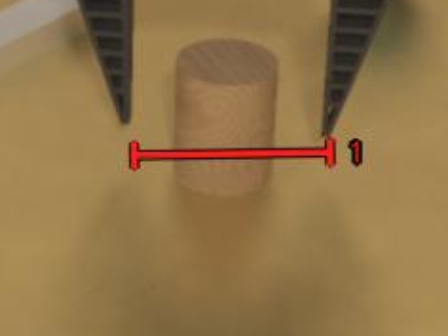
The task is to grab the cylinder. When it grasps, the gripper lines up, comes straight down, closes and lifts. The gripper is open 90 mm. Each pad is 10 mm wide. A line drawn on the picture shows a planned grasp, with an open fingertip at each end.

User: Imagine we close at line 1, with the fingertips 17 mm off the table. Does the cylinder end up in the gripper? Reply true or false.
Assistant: true
